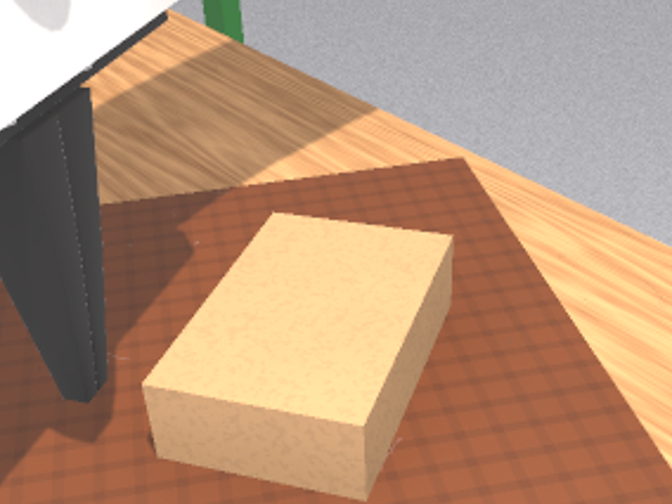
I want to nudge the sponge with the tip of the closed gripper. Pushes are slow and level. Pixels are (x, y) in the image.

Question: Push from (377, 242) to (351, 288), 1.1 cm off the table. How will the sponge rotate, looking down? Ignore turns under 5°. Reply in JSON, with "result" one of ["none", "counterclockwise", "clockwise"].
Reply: {"result": "none"}
